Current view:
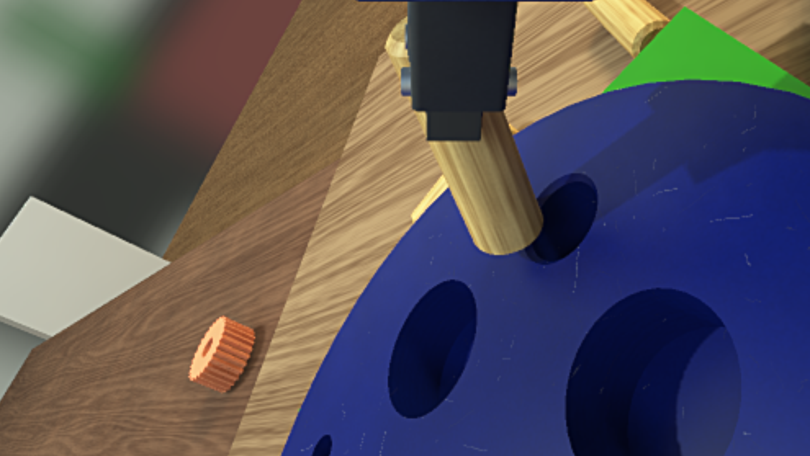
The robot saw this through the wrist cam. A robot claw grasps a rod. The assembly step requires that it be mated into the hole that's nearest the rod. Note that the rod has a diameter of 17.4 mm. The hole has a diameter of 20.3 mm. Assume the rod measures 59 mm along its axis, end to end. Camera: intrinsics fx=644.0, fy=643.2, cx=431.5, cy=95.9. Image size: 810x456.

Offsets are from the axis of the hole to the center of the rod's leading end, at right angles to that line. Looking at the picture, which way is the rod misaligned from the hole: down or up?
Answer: Down
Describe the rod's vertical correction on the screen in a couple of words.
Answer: Move it up
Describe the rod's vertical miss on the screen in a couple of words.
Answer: Too far down
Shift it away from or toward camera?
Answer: Toward
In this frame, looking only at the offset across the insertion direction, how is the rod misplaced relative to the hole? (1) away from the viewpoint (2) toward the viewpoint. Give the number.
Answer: 1
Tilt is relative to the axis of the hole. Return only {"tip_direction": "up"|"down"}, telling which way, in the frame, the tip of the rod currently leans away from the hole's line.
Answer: {"tip_direction": "down"}
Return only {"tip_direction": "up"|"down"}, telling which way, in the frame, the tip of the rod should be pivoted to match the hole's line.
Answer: {"tip_direction": "up"}
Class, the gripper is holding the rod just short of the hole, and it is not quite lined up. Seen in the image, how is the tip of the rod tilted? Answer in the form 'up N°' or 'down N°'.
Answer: down 26°
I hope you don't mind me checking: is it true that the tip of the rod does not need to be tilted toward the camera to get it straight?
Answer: No
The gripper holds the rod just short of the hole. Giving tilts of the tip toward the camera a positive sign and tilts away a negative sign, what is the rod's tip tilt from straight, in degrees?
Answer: -15°
